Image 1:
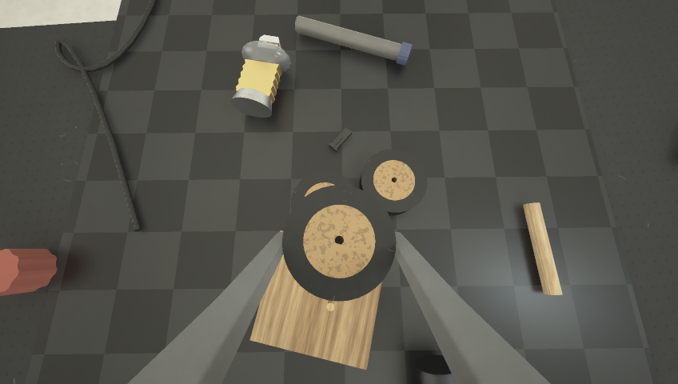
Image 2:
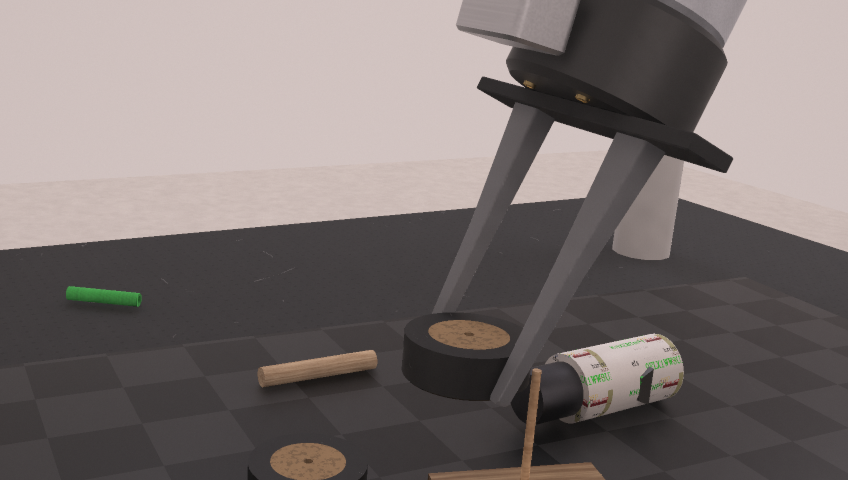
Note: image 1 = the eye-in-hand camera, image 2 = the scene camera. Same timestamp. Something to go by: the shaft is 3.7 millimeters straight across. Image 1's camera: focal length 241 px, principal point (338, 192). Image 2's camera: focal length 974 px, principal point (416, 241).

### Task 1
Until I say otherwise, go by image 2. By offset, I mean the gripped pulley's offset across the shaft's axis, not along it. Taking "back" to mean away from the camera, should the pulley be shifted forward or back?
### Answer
back
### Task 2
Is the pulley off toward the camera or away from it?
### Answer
toward
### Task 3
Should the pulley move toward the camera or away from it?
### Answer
away
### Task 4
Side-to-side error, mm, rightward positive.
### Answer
-28.0 mm
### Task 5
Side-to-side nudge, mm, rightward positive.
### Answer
28.0 mm
